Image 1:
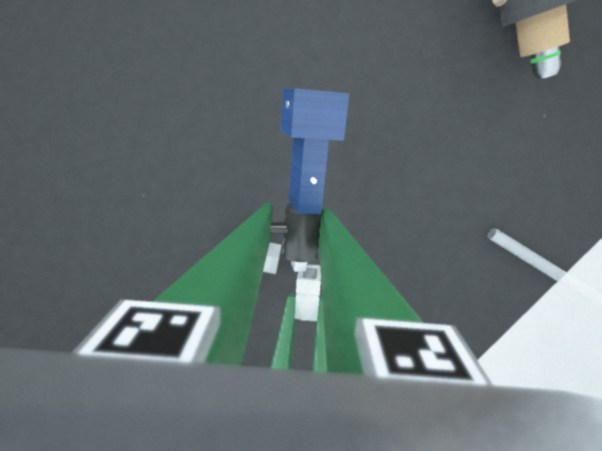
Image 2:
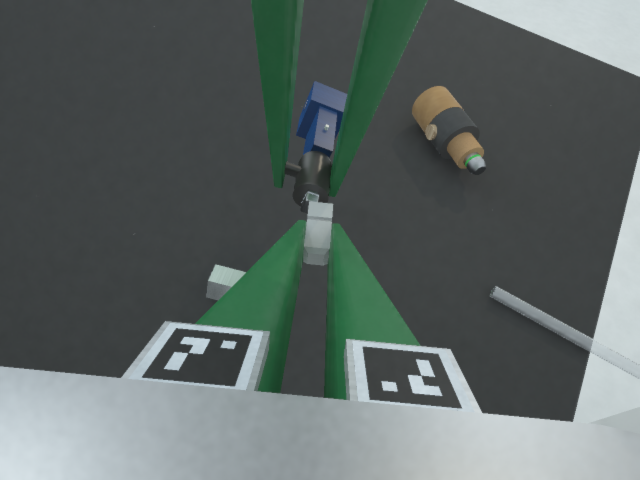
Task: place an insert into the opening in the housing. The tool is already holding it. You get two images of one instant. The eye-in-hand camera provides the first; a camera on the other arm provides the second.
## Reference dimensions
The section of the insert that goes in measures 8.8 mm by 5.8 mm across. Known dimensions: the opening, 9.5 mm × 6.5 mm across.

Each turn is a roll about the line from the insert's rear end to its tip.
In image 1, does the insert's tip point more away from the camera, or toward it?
away
